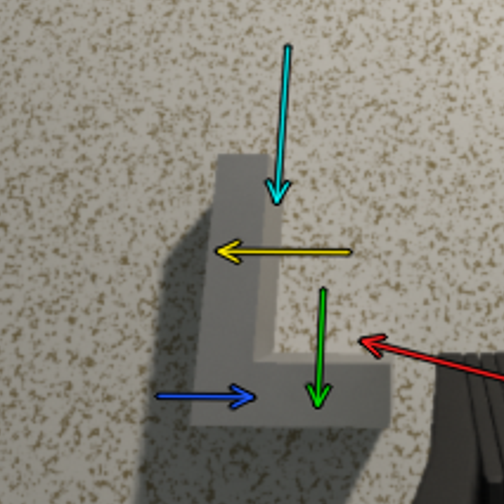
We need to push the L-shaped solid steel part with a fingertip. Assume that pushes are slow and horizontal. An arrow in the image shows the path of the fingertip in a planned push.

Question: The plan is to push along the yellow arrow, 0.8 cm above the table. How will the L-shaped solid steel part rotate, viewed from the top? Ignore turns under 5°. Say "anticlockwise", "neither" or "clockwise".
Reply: anticlockwise
